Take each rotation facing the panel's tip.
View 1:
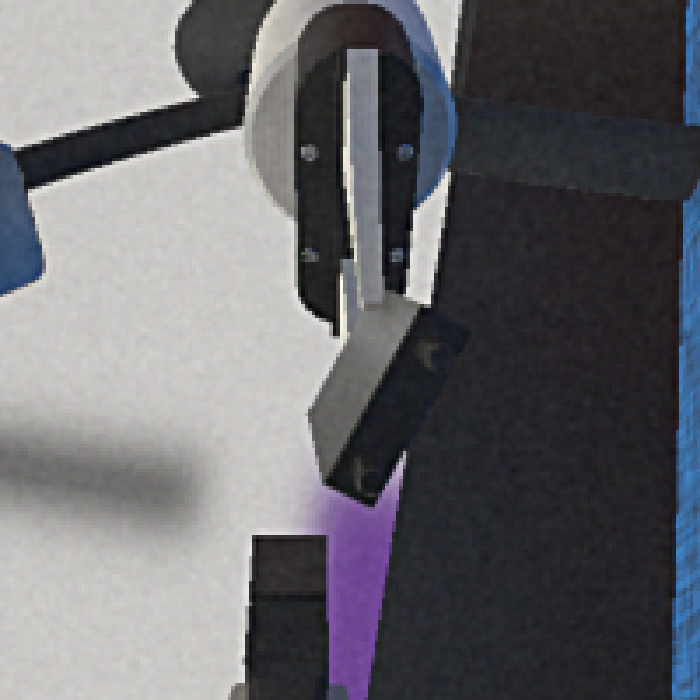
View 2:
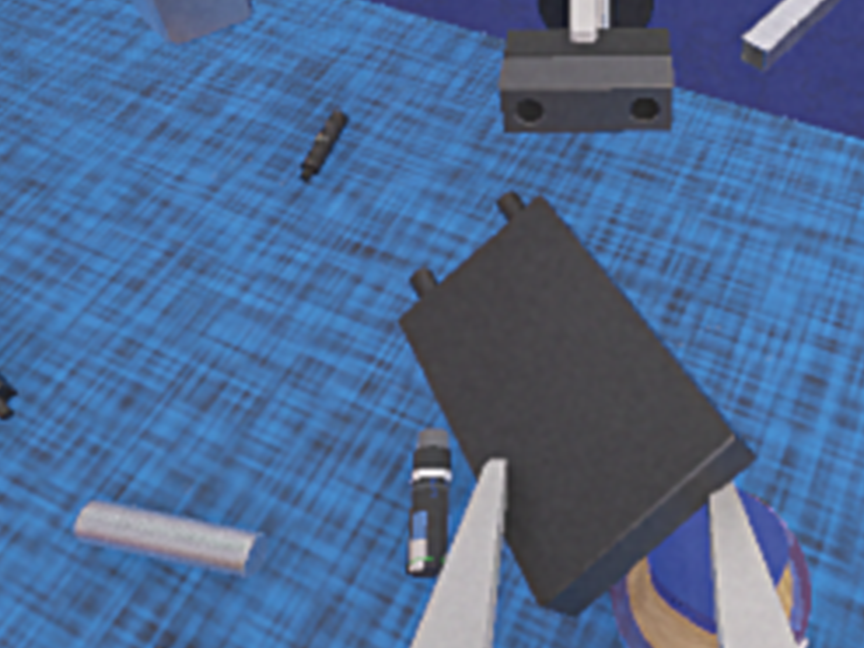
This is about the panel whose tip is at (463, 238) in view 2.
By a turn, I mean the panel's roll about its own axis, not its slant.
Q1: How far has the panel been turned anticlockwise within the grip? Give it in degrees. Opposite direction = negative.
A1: -29.4
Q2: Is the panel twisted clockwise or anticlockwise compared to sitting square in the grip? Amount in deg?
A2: 29.4° clockwise
